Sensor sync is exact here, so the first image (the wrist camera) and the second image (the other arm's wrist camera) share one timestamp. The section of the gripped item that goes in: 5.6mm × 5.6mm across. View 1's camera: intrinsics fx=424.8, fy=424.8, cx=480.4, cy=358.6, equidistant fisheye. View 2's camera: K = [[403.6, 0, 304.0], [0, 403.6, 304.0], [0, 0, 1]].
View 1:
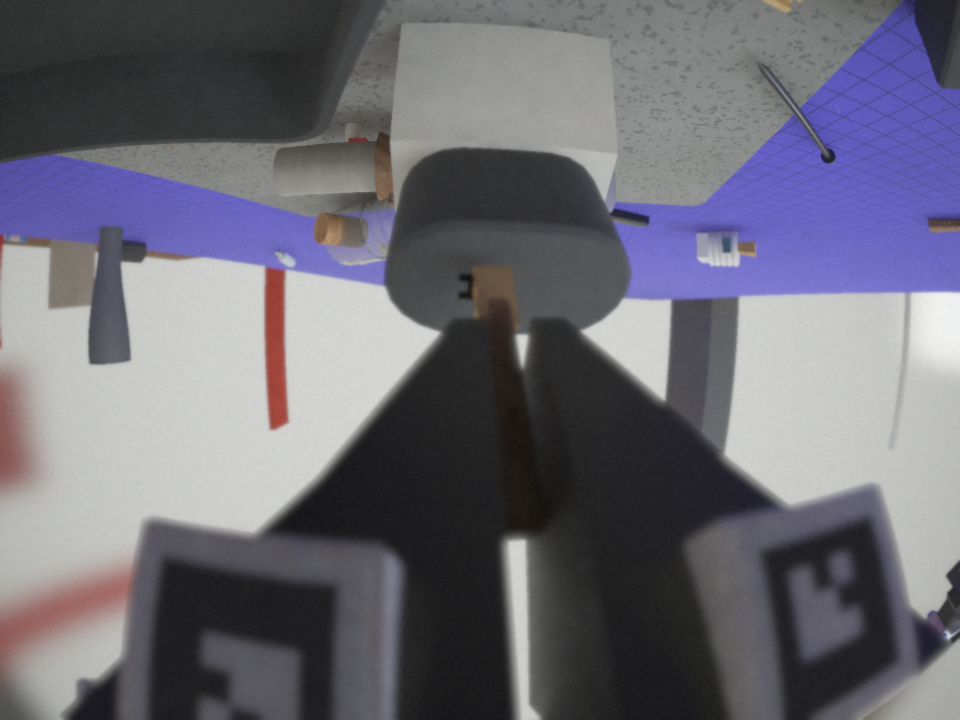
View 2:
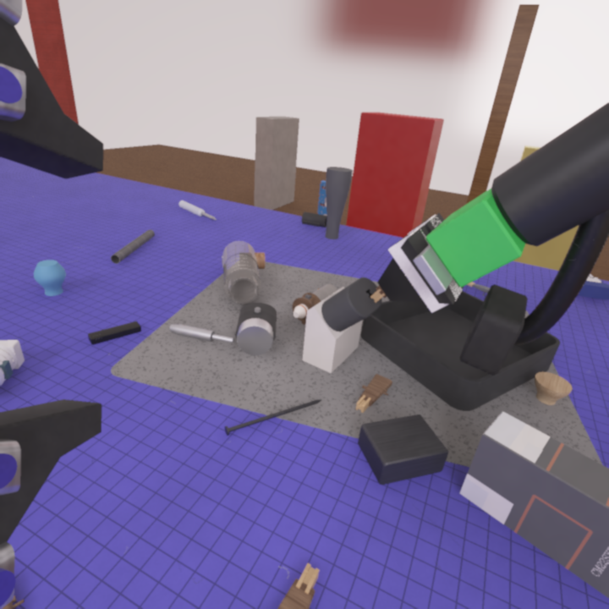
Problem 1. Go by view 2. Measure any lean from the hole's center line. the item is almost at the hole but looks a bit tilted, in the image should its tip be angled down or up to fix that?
its tip should be angled up.
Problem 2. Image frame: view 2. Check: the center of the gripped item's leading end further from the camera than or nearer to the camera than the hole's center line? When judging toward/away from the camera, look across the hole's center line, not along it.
nearer
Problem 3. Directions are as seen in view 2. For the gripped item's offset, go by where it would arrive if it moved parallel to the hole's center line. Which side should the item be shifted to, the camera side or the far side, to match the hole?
The far side, 1.7 mm.
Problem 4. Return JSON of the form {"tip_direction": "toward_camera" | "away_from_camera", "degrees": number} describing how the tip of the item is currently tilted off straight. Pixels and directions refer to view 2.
{"tip_direction": "away_from_camera", "degrees": 3}
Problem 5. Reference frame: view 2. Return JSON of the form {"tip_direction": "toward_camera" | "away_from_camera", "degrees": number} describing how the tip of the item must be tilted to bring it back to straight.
{"tip_direction": "toward_camera", "degrees": 3}
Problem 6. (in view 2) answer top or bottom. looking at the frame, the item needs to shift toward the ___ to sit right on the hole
top
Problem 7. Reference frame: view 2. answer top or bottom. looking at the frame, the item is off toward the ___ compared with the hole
bottom
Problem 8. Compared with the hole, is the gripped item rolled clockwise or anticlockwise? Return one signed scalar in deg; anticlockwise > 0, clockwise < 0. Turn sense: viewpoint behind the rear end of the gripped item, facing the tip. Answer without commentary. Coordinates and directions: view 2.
2
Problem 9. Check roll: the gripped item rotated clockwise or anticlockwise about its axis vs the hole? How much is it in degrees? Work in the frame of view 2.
anticlockwise, 2°
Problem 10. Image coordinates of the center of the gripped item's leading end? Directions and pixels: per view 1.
[491, 276]
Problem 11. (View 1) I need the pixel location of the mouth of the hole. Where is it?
[476, 287]
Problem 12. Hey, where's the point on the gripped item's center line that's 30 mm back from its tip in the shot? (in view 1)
[511, 473]
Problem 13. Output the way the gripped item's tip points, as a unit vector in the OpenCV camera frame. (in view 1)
[-0.07, -0.88, 0.46]
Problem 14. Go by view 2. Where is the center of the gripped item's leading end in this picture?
[374, 298]
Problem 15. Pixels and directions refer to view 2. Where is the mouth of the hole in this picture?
[369, 293]
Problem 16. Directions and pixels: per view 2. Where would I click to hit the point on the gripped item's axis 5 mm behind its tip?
[378, 294]
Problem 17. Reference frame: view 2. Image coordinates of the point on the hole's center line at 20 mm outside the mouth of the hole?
[390, 280]
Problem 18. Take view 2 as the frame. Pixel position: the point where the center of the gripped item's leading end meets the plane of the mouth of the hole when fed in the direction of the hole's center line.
[371, 299]
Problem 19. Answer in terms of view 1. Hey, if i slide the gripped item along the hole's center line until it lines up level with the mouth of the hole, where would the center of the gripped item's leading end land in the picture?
[490, 266]
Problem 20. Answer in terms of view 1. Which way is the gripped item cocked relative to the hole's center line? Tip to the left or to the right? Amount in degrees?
left, 2°
